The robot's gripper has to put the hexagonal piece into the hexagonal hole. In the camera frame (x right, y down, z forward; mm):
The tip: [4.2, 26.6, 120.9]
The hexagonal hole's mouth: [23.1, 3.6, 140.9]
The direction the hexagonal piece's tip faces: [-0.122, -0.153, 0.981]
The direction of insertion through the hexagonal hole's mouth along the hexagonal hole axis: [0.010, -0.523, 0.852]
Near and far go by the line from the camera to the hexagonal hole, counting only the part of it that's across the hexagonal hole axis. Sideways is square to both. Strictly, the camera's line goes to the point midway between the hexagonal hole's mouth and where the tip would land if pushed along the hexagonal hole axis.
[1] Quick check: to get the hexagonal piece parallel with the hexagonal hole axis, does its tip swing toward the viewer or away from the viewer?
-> Toward

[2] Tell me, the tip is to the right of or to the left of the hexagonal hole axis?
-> Left

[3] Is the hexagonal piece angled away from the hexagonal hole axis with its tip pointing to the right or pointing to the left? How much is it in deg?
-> Left, 11°

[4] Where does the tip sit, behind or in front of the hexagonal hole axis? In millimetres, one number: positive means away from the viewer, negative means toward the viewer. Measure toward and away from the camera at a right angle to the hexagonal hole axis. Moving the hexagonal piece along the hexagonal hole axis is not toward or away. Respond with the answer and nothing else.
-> 6.2
